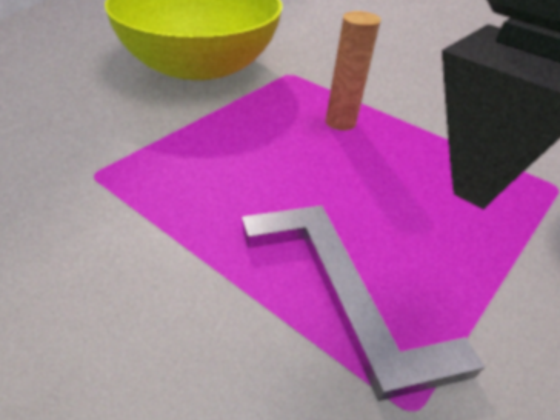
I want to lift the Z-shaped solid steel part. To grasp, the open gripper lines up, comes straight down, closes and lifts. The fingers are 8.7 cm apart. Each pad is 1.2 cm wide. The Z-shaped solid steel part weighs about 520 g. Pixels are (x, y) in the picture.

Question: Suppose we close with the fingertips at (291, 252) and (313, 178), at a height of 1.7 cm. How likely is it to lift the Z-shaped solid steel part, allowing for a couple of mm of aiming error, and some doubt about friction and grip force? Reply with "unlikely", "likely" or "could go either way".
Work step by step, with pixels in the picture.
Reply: Way in: clear.
Between the pads: nothing. They close 0.3 cm short of it.
Answer: unlikely
